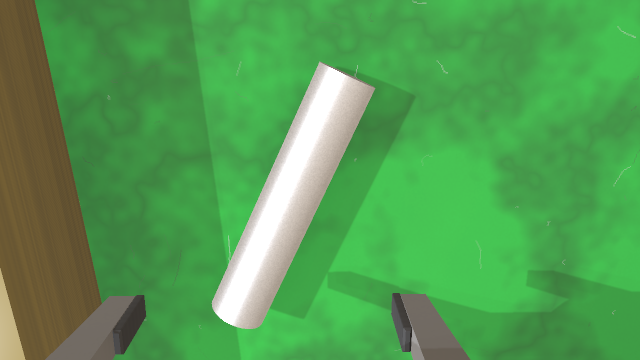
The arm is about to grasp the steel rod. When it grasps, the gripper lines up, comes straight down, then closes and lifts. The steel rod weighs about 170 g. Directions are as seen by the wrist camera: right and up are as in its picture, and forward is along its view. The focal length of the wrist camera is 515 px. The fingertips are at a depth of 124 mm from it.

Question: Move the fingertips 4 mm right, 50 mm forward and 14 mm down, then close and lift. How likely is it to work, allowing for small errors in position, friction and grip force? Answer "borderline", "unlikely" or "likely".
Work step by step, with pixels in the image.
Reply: Open fingertips: (207, 308) and (381, 307)
Their height above the table: 5 mm
Way in: clear.
The fingers overlap it by 13 mm from their tips.
They only catch its edge, so the first finger pushes it aside.
Answer: unlikely

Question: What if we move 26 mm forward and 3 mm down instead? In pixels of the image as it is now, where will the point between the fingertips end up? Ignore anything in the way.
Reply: (276, 294)

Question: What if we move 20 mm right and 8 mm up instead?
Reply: (350, 270)
